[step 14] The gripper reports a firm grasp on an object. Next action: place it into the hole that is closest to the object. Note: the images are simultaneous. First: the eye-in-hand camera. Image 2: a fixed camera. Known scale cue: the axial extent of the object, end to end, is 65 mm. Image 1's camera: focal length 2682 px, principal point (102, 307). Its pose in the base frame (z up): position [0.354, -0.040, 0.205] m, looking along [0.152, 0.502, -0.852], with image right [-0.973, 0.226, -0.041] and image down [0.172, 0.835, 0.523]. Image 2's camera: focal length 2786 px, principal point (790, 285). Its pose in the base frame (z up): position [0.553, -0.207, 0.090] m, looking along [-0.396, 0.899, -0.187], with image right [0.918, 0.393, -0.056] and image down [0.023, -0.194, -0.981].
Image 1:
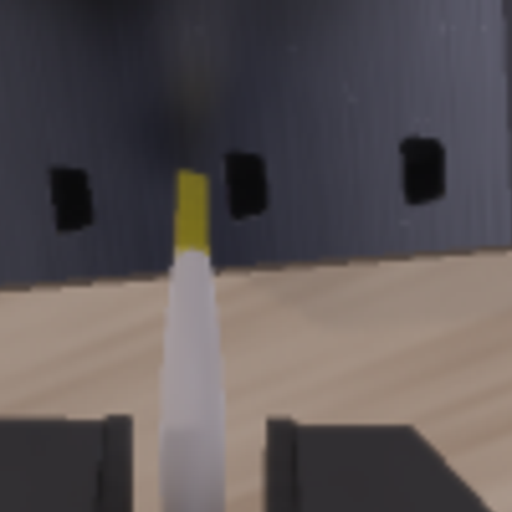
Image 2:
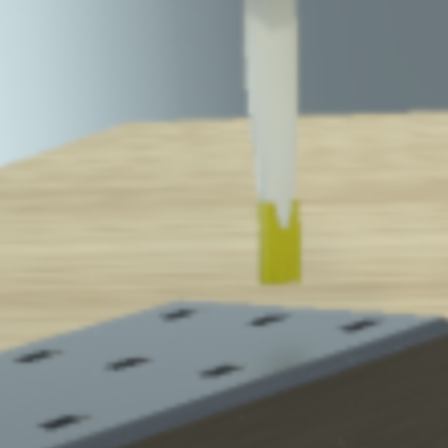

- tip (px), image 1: (191, 198)
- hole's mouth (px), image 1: (246, 186)
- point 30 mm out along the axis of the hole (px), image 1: (248, 410)
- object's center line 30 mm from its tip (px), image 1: (192, 466)
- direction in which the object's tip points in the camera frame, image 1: [0.02, -0.60, 0.80]
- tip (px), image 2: (279, 283)
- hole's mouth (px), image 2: (268, 319)
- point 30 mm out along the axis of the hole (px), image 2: (244, 58)
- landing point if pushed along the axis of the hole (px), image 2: (283, 324)
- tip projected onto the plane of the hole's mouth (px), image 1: (192, 167)
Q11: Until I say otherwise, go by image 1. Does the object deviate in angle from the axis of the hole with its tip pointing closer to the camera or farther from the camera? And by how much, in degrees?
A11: closer, 5.2°
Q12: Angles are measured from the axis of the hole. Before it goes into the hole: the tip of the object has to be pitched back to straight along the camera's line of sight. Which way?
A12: Away from the lens
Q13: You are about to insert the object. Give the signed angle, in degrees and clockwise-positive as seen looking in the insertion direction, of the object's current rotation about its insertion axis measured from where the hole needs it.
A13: +7.6°
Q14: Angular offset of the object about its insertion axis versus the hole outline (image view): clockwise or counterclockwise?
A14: clockwise
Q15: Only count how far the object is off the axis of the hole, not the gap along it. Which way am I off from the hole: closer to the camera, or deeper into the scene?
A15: Closer to the camera.
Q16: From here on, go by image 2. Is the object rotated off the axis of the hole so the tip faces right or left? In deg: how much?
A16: left, 3.2°
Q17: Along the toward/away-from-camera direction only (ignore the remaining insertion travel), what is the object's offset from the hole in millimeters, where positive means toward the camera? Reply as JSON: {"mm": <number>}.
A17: {"mm": 4.0}
